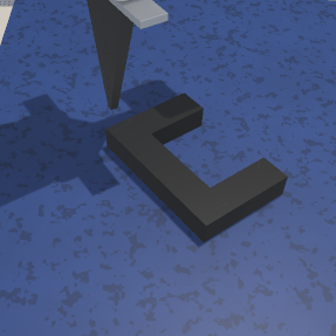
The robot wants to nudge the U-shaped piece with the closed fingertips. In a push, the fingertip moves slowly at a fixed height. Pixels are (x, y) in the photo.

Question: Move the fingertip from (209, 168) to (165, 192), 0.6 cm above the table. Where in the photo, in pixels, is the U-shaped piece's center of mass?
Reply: (184, 165)

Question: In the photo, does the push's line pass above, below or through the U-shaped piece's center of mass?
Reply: Below it

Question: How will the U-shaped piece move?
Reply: It slides, and turns clockwise by about 10° (seen from above).
